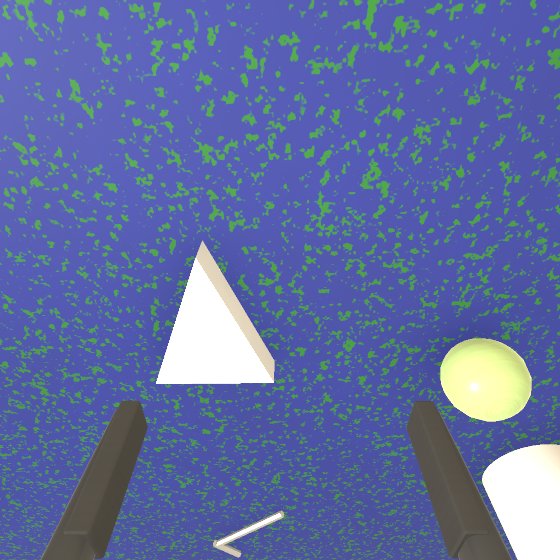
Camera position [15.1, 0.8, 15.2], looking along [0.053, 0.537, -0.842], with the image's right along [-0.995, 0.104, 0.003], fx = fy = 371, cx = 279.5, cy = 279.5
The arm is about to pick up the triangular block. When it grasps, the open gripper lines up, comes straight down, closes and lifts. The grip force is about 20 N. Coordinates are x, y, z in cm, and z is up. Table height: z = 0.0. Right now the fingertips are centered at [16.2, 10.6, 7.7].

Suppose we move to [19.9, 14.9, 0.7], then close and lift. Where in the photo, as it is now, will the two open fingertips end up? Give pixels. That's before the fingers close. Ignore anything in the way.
[141, 361] and [295, 362]

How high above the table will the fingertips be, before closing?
0.7 cm

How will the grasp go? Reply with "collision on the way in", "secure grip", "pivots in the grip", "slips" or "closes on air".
secure grip
